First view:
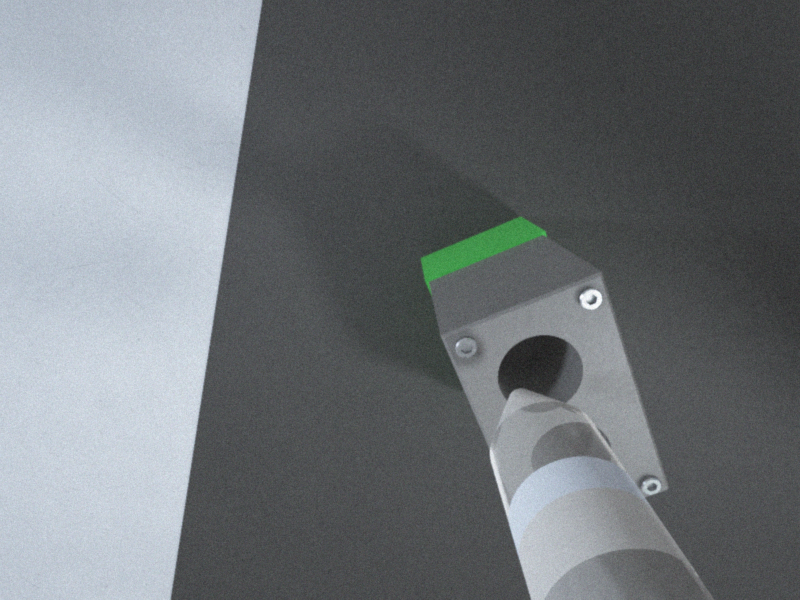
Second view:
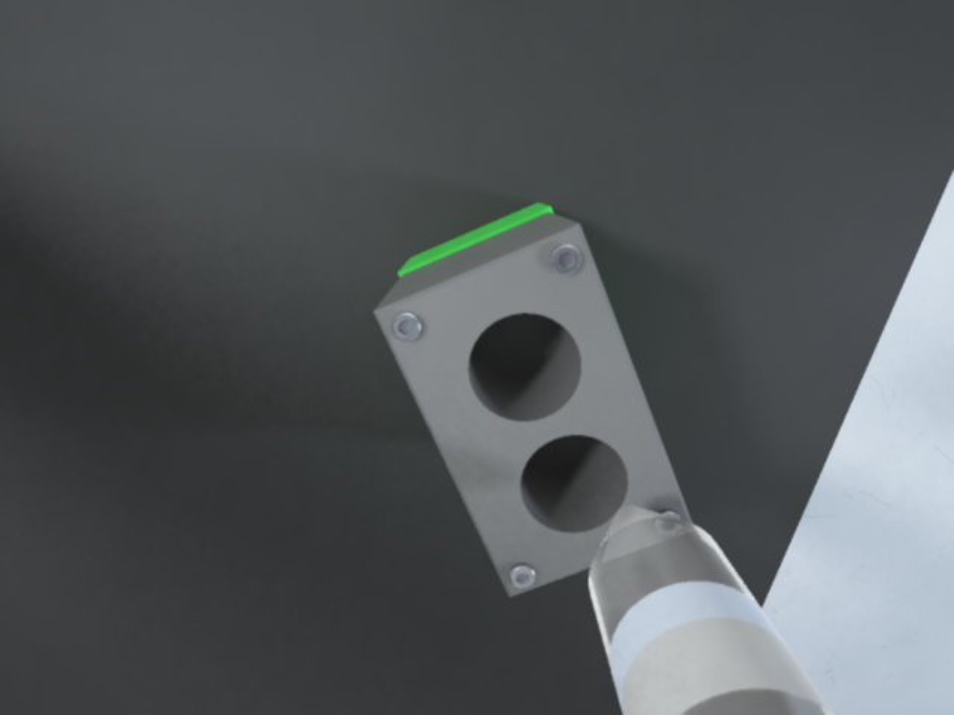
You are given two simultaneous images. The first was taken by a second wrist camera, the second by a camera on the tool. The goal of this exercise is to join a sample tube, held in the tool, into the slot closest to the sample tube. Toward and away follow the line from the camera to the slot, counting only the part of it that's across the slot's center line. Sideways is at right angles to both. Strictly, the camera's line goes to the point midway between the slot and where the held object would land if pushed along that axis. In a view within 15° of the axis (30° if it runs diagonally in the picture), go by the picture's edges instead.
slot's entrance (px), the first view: (540, 374)
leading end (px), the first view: (520, 398)
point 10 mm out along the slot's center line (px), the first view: (550, 391)
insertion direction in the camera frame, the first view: [-0.02, -0.30, 0.95]
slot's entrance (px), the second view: (574, 485)
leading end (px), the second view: (629, 518)
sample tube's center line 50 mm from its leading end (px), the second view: (716, 707)
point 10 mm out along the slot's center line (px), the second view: (581, 506)
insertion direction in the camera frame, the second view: [0.00, -0.26, 0.97]
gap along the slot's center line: 14.4 mm
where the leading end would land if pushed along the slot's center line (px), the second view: (614, 486)
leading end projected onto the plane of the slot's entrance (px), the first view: (508, 373)
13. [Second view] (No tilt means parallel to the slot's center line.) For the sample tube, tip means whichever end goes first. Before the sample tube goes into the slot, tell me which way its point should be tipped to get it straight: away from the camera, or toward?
Toward
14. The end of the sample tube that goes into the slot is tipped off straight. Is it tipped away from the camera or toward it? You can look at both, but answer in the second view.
away
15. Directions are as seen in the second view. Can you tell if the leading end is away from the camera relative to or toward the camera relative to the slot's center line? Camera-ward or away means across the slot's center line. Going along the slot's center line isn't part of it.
away
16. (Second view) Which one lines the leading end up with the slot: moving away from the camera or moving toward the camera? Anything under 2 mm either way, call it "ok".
toward
